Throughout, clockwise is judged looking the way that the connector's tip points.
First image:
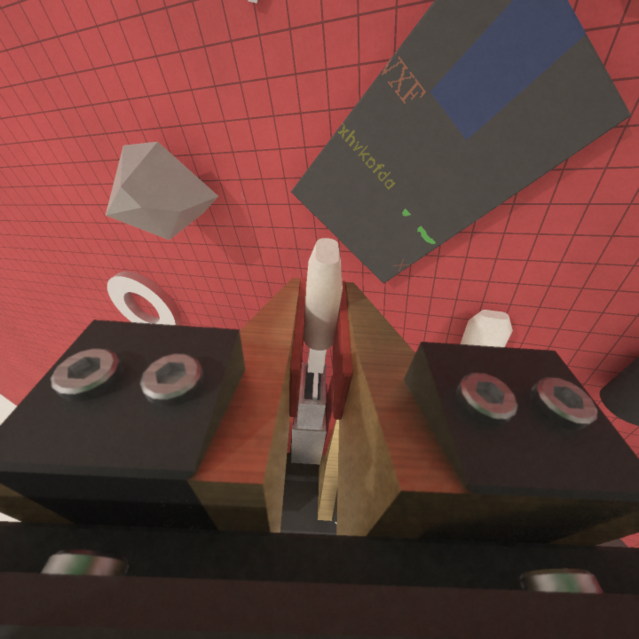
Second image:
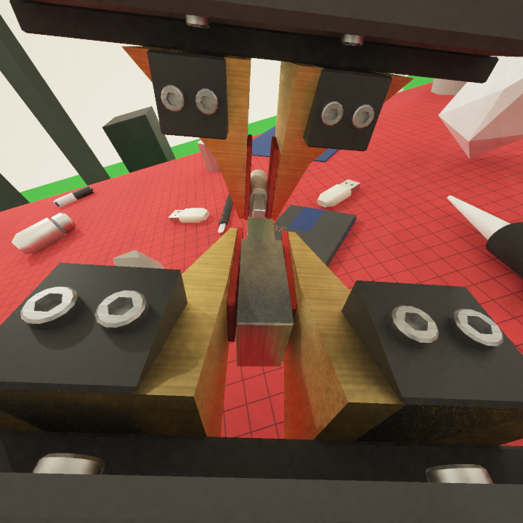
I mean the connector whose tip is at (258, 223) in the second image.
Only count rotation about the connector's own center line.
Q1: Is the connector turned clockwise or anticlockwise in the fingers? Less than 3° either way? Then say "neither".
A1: neither
